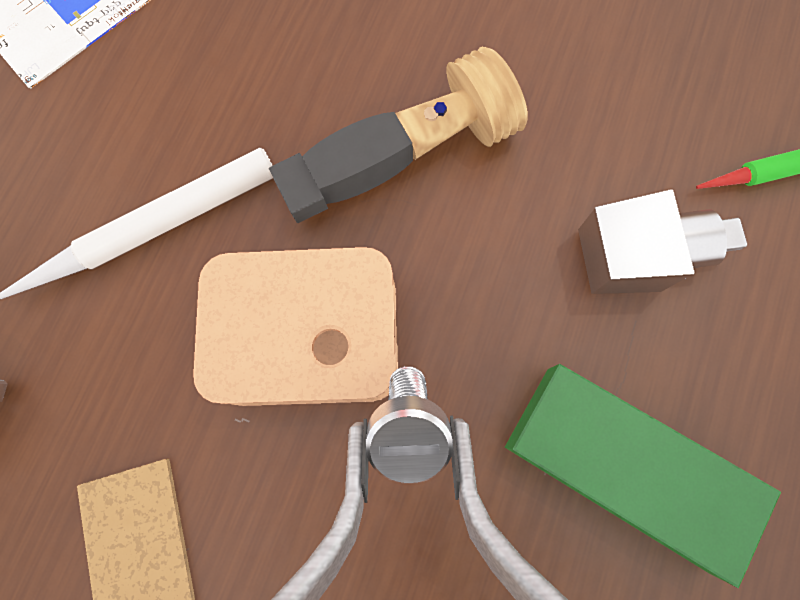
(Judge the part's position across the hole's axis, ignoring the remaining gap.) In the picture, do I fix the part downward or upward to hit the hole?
Fix it upward in the picture.
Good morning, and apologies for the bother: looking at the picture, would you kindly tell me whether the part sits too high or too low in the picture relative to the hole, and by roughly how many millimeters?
Too low, by 11.7 mm
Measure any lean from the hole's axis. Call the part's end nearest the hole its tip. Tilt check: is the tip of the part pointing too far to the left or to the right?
left
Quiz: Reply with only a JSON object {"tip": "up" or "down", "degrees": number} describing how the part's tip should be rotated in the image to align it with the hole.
{"tip": "down", "degrees": 33}
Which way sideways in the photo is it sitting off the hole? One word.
right
